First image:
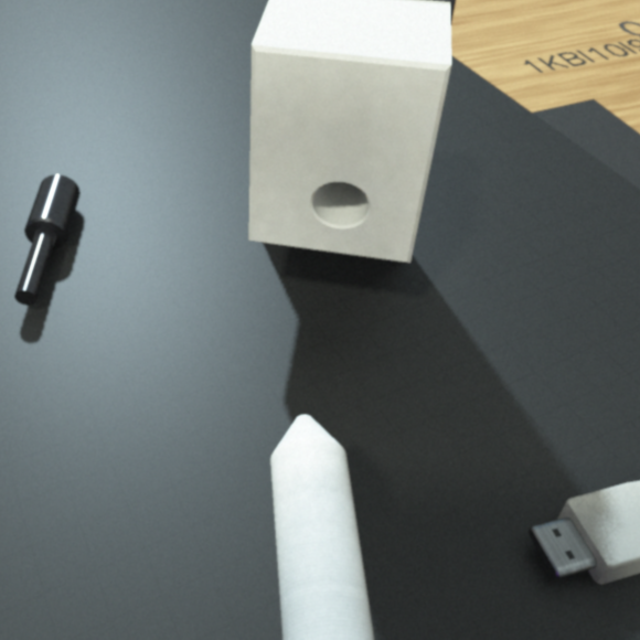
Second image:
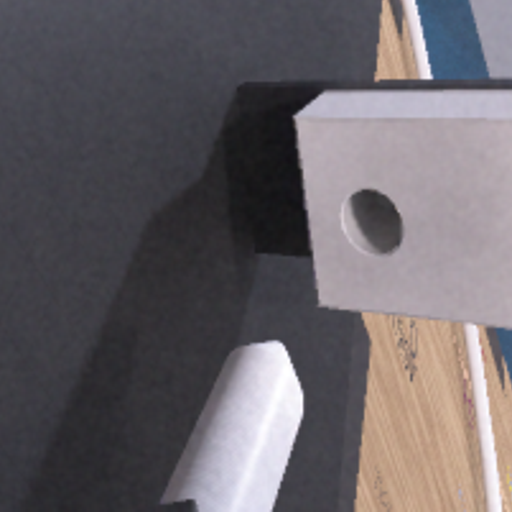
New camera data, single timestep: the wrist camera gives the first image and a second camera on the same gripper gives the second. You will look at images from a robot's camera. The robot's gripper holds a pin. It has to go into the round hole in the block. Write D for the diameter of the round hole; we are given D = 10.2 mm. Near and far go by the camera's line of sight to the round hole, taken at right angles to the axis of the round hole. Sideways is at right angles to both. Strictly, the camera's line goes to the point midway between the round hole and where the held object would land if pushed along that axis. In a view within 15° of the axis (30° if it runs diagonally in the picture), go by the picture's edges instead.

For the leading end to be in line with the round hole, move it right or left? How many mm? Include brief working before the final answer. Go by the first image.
Leading end at [303, 419], round hole at [340, 205]
Gap along the axis ≈ 44.8 mm
Pushed straight in, it lands at [336, 213]
Its miss has a component of 2.0 px left
Scale that way ≈ 5.54 px/mm
Offset = 2.0 / 5.54 = 0.4 mm
=> 0.4 mm right

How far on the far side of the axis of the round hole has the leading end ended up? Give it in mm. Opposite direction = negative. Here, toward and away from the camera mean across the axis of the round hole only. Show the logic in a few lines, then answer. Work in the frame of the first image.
The first image: leading end at [303, 419], round hole at [340, 205]
The second image: leading end at [277, 349], round hole at [371, 222]
Let g be the gap along the axis, d the offset away from the first image's camera, and s the offset to the right in the first image
s ≈ -0.4 mm
In the first image it looks 30.0 mm out along the axis: 0.64 g + 0.77 d = 30.0
In the second image it looks -1.8 mm across the axis (right is positive): -0.8 d + 0.6 s = -1.8
Solving: g = 44.5 mm, d = 2.0 mm
=> 2.0
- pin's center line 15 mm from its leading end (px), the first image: [315, 524]
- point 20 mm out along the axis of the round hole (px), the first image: [327, 283]
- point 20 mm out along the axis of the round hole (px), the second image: [343, 271]
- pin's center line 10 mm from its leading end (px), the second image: [251, 417]
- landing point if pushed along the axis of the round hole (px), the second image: [360, 219]
